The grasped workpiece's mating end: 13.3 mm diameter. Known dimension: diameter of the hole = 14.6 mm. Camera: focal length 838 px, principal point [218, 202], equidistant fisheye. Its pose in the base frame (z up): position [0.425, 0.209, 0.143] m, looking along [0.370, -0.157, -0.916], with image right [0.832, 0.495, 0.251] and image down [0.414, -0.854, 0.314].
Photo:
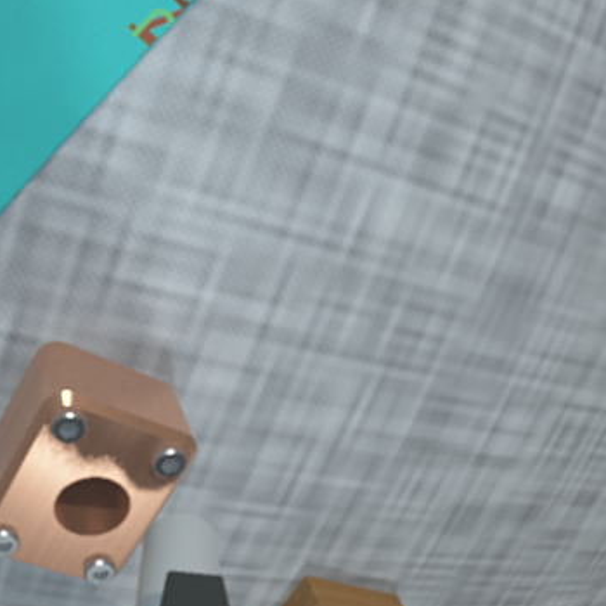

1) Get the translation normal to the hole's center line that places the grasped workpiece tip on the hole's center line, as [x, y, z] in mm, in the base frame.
[-11.8, -7.5, 0.0]
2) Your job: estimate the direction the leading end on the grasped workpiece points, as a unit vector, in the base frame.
[0.25, 0.06, -0.97]
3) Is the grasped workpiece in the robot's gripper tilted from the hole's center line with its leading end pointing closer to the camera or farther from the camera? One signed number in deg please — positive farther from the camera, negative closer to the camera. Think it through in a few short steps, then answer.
Leading end at [181, 540]
10 mm back along its center line: [179, 576]
If it were straight, that would be at [194, 578]
The difference has a component of 4.4 px closer to the camera
At about 4.11 px/mm, that's 4.4 / 4.11 = 1.1 mm
Its tail end leans asin(1.1 / 10) = 6° that way, so its leading end points farther from the camera
So: +6
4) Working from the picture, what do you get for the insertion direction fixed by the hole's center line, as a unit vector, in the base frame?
[0.00, 0.00, -1.00]
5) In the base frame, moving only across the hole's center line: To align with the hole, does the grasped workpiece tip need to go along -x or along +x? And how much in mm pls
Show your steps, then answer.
Move right ≈ -13.9 mm, along [0.78, 0.63, 0.00]
Move farther from the camera ≈ -1.6 mm, along [0.63, -0.78, 0.00]
x: -13.9 × 0.78 + -1.6 × 0.63 = -11.9 mm
So: 11.9 mm -x
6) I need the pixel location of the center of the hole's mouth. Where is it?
[92, 507]
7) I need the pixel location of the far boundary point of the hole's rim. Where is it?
[100, 534]
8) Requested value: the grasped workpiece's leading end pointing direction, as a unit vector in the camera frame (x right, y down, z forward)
[-0.01, -0.26, 0.97]
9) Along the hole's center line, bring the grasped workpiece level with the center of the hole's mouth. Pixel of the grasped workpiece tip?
[166, 495]
